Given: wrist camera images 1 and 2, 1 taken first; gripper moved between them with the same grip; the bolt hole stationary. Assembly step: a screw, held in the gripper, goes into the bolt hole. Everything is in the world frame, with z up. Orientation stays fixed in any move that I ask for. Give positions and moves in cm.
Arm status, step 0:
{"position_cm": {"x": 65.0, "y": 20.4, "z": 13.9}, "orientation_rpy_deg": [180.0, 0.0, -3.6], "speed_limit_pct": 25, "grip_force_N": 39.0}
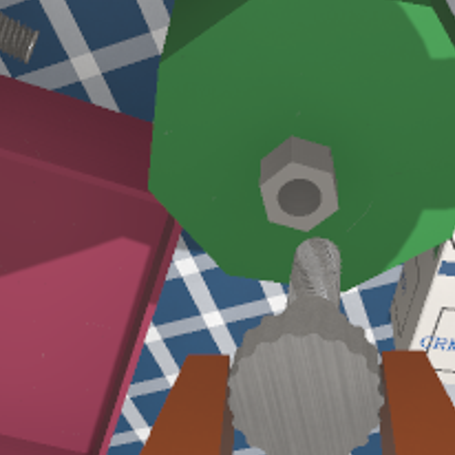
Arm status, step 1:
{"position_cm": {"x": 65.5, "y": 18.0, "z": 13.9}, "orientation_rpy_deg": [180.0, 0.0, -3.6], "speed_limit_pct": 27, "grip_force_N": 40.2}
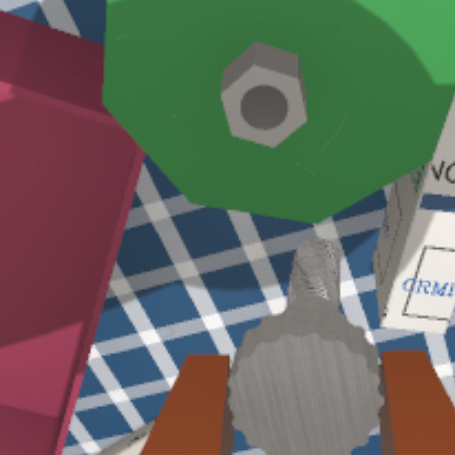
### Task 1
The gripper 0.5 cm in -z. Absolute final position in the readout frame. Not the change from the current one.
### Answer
{"x": 65.5, "y": 18.0, "z": 13.4}
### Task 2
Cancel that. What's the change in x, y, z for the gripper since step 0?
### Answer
{"x": 0.5, "y": -2.4, "z": 0.0}
